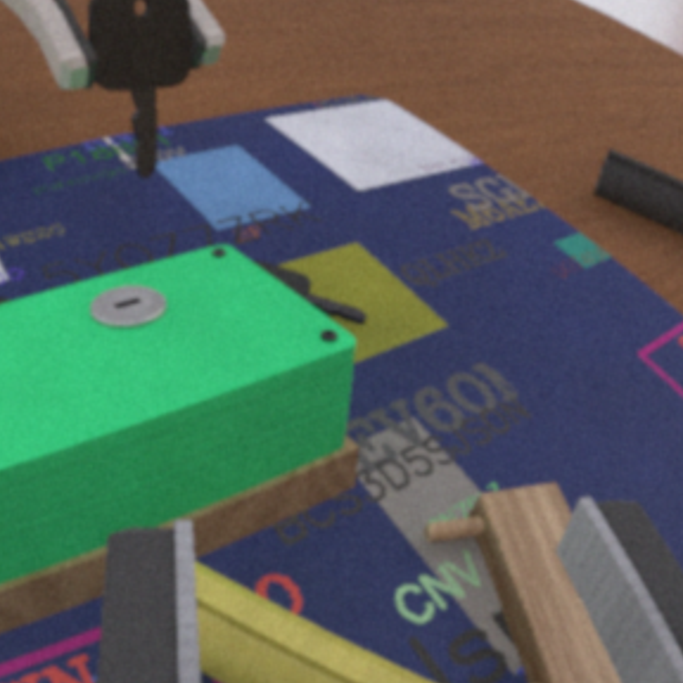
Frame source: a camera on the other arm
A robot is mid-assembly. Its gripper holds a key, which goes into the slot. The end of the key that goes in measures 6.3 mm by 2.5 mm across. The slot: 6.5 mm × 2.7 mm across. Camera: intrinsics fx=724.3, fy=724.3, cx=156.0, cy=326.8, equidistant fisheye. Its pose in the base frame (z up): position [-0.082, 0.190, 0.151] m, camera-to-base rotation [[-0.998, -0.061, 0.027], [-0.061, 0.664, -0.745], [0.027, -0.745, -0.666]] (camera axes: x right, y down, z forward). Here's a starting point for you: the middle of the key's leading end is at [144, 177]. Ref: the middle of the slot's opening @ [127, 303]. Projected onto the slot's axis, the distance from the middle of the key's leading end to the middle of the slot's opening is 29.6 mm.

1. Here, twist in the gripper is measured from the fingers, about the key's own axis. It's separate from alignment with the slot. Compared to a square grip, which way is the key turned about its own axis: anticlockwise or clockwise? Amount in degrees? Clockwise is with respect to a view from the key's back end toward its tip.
Unclear from this view: somewhere between 16° clockwise and 26° anticlockwise. A closer look or another angle would help.

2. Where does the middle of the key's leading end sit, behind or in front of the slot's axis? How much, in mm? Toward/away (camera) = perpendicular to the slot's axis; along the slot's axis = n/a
behind, 7 mm

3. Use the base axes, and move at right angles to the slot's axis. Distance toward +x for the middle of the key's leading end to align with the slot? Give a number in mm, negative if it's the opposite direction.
5

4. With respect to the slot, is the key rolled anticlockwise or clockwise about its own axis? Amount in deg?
Can't tell exactly from this view: probably between 16° clockwise and 25° anticlockwise. I'd look again from closer, or from another side.

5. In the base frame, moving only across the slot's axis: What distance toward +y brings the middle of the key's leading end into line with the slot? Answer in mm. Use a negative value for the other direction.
8

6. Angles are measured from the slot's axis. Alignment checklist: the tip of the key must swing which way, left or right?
right

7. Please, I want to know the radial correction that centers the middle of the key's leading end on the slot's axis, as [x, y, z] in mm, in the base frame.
[5.4, 8.1, 0.9]

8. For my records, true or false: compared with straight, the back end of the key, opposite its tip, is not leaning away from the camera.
False

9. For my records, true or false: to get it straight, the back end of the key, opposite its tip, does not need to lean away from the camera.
True

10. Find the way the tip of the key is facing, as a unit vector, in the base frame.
[-0.06, 0.26, -0.96]

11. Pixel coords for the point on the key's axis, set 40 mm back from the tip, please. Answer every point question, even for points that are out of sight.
[140, 7]

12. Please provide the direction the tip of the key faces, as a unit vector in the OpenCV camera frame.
[0.02, 0.90, 0.44]

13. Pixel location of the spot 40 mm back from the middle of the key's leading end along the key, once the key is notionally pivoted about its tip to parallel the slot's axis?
[132, 9]

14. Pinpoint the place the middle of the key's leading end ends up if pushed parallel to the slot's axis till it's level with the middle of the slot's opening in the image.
[151, 286]
